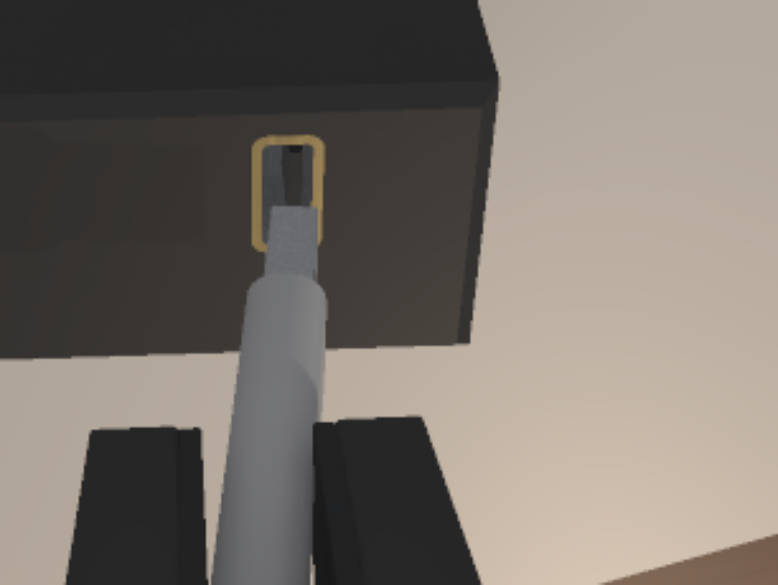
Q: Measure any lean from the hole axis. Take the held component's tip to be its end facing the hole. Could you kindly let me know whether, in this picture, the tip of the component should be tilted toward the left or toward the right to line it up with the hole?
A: The tip should be tilted toward the left.
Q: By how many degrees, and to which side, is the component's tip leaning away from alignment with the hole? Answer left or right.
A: 7 degrees, right
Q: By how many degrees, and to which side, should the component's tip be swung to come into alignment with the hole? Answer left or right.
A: 7 degrees, left
